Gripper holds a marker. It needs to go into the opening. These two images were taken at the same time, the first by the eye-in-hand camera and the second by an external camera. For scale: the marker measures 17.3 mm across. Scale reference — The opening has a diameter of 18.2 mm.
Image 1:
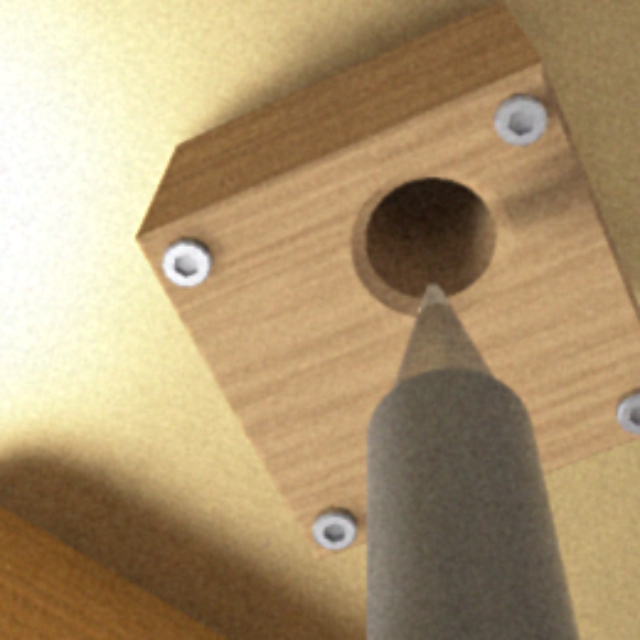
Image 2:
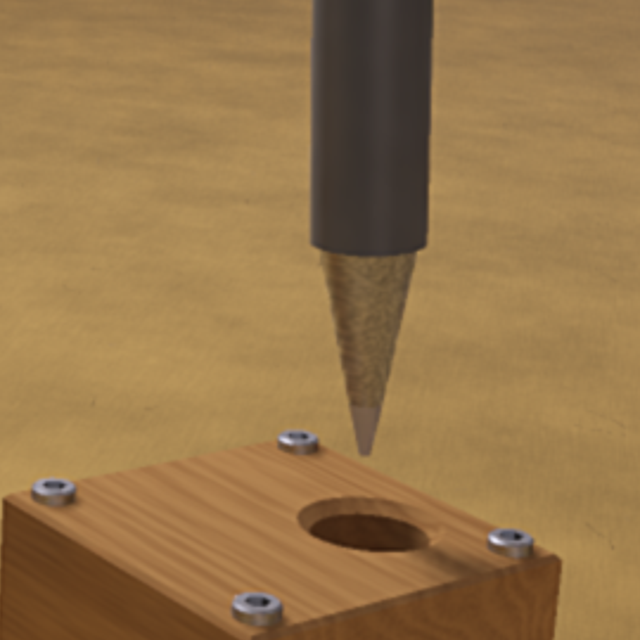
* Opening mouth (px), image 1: (431,245)
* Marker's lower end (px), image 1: (433,290)
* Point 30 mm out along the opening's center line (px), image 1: (449,346)
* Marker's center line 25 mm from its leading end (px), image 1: (445,398)
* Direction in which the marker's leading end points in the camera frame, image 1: [-0.01, -0.45, 0.89]
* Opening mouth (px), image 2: (370,523)
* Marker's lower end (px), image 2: (364,454)
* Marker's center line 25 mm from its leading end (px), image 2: (367,291)
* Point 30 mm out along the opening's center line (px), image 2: (388,331)
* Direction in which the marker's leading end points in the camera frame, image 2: [0.00, 0.97, 0.23]
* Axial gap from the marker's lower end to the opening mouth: 10.8 mm
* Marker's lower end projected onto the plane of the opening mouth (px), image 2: (358,522)
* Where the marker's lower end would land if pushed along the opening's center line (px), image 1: (427,257)

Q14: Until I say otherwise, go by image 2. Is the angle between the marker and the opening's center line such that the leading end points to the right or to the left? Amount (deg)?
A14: 4 deg right

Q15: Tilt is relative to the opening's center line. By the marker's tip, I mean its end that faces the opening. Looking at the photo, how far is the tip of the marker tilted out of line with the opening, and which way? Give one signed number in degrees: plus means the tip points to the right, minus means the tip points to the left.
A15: 4°

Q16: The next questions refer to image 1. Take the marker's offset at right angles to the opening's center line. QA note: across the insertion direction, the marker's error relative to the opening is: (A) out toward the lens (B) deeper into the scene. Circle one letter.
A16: B

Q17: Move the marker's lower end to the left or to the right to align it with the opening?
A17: Right
